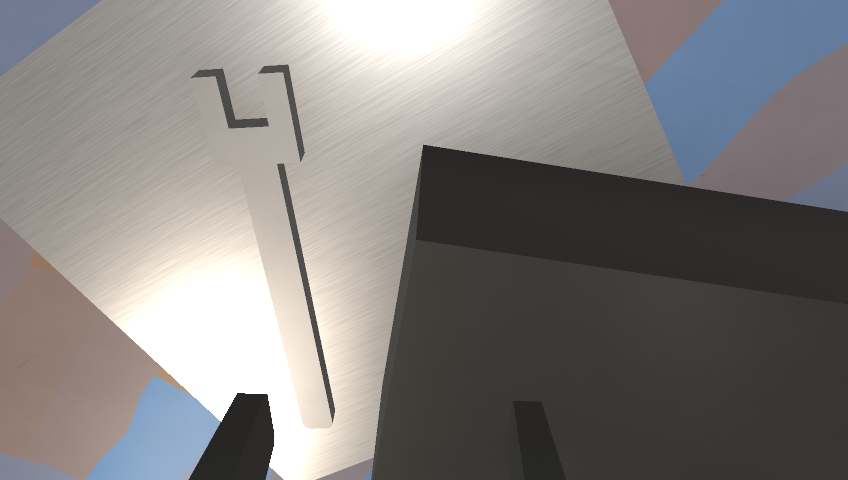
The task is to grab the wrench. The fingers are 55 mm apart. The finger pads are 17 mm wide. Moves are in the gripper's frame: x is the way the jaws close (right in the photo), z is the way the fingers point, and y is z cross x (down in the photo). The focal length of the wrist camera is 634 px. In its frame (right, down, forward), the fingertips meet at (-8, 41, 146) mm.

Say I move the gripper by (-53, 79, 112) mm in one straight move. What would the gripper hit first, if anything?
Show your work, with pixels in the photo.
Path of the gripper's tip: (389, 418) to (293, 343)
Height above the table: 139 mm to 27 mm
After 87 mm, a finger hits the box at (395, 351).
Answer: The box

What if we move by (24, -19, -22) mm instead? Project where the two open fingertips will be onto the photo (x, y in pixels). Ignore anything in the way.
(357, 436) and (656, 445)

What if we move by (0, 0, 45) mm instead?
(307, 297) and (496, 301)

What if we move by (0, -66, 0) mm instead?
(226, 154) and (539, 161)
